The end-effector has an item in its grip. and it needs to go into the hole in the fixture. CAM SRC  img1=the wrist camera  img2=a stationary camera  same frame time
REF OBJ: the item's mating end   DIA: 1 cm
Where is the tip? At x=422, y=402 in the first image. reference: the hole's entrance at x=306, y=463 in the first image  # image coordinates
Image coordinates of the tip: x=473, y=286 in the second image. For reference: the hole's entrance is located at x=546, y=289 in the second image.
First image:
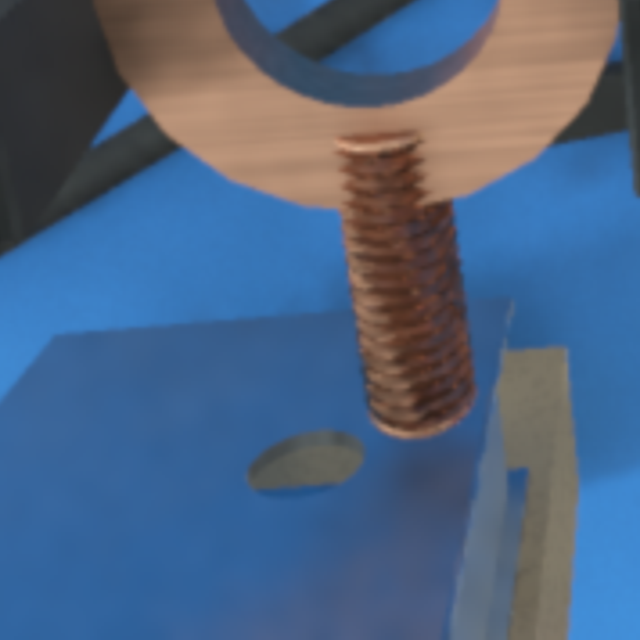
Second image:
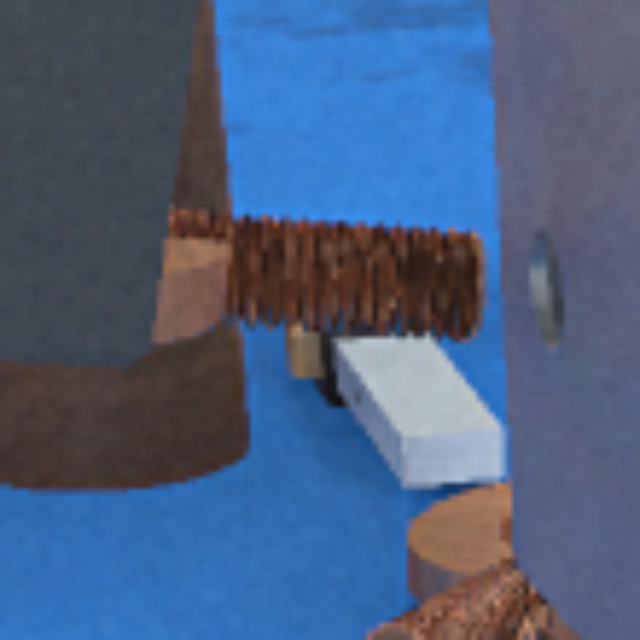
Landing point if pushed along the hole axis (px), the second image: x=515, y=282
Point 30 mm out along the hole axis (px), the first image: x=268, y=138
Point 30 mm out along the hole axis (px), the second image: x=186, y=323

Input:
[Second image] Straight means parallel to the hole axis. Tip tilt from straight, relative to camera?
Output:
2° away from the camera.

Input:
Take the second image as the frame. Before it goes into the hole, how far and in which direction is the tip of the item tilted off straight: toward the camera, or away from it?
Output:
2° away from the camera

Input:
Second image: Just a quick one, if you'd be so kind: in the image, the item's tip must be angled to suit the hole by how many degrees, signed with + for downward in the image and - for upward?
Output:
-9°

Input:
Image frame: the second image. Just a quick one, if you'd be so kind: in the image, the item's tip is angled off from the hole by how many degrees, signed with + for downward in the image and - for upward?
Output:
+9°

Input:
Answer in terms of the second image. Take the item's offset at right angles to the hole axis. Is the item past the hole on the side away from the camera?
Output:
Yes

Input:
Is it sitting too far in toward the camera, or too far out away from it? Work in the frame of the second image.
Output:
Too far out away from it
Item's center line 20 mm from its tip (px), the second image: x=239, y=271
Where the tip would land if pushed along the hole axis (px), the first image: x=426, y=441
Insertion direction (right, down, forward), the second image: [0.92, -0.12, 0.38]
